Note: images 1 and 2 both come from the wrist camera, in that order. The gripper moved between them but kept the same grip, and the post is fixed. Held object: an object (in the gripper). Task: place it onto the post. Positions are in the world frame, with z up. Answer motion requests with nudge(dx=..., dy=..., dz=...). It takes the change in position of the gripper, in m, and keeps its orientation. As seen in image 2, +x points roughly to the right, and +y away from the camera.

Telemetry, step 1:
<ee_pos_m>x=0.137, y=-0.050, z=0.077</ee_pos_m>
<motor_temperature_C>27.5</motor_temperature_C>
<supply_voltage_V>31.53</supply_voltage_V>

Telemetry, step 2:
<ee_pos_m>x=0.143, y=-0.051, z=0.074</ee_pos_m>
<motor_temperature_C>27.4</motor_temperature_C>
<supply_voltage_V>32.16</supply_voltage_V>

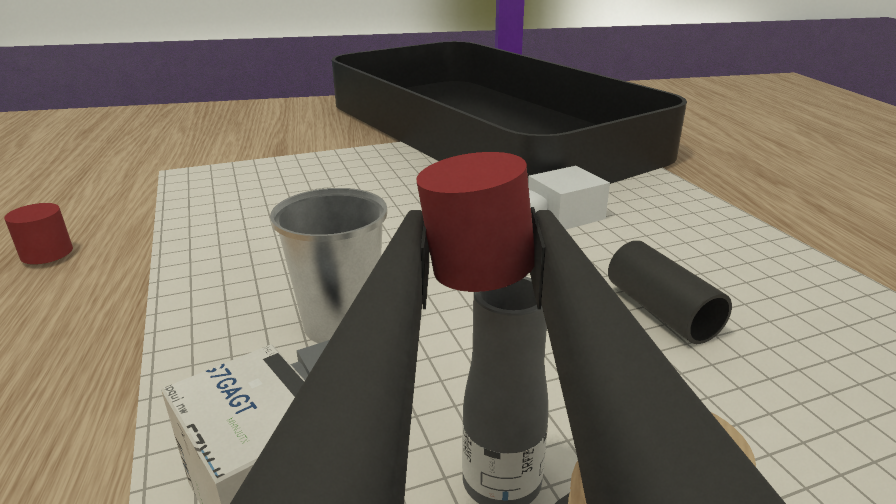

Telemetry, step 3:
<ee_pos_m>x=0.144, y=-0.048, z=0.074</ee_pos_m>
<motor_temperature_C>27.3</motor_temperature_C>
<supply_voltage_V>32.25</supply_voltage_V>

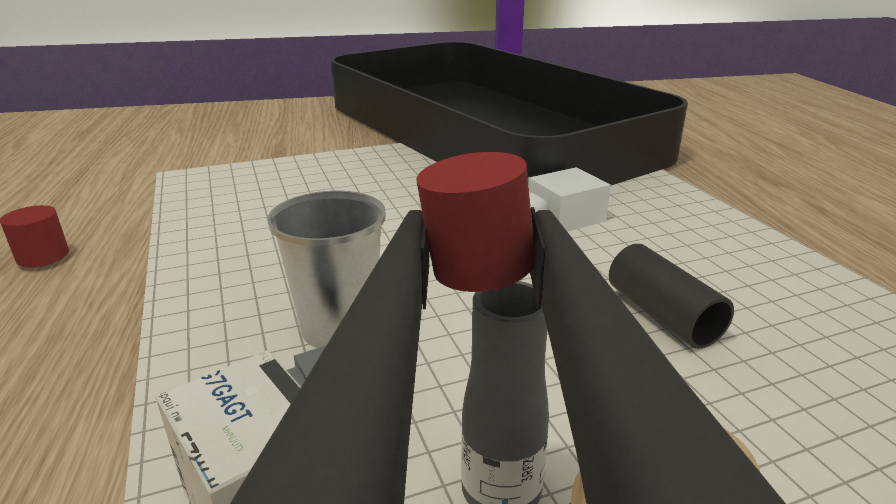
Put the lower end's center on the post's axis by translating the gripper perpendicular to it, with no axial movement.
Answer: nudge(dx=0.007, dy=0.008, dz=0.000)
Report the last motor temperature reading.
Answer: 27.3 C
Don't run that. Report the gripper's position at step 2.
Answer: x=0.143, y=-0.051, z=0.074
